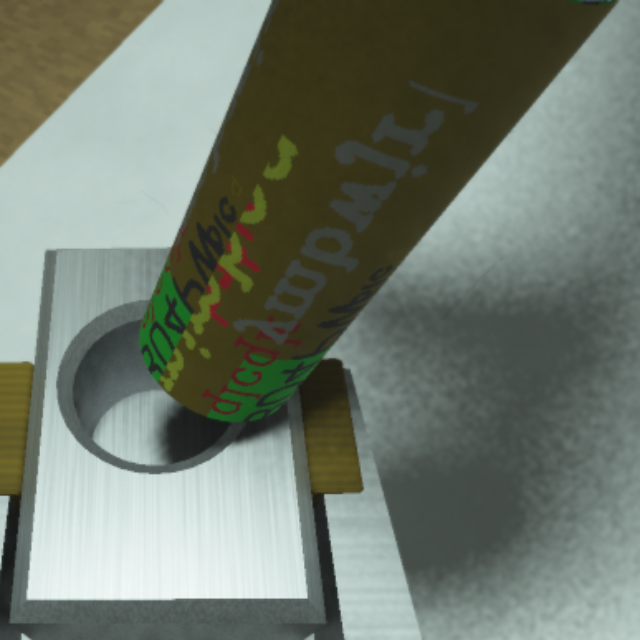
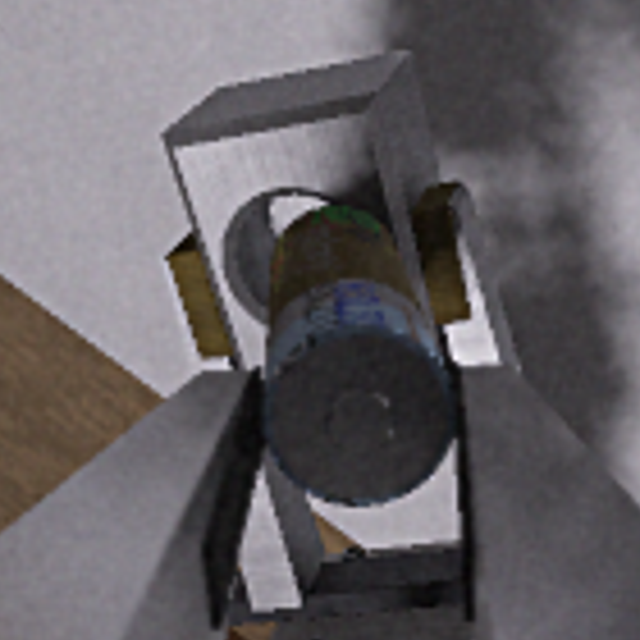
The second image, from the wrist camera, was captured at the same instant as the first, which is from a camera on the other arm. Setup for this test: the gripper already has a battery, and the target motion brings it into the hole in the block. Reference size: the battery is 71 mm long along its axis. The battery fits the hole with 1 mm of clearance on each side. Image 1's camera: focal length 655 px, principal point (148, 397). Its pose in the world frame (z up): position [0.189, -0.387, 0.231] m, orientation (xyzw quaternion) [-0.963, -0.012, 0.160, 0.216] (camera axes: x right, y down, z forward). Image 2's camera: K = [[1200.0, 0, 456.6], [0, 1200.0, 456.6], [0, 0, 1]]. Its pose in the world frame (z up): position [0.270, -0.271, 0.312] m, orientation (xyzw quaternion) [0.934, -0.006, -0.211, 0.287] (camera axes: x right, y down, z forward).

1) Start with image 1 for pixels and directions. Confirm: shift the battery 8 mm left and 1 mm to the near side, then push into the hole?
Not yet. Tilt the battery's rear end 16 degrees left and 6 degrees to the near side, pivoting on its tip. Then make that move, and slide it straight in.
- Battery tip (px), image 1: (218, 351)
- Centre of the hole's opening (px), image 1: (155, 380)
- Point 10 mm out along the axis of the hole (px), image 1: (154, 340)
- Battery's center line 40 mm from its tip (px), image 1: (399, 49)
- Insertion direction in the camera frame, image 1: [0.03, 0.46, 0.89]
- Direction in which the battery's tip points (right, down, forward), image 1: [-0.26, 0.52, 0.81]
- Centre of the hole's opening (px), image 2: (299, 265)
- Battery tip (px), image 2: (336, 269)
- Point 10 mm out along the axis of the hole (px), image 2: (284, 288)
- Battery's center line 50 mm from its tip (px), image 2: (351, 363)
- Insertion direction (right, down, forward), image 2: [0.13, -0.50, 0.85]
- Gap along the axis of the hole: 6 mm
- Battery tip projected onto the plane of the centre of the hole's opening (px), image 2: (344, 255)
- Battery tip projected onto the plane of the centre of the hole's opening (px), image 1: (215, 376)
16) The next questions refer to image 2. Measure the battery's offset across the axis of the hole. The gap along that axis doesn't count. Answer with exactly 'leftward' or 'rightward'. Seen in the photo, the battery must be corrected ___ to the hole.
leftward
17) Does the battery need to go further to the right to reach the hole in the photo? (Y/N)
N
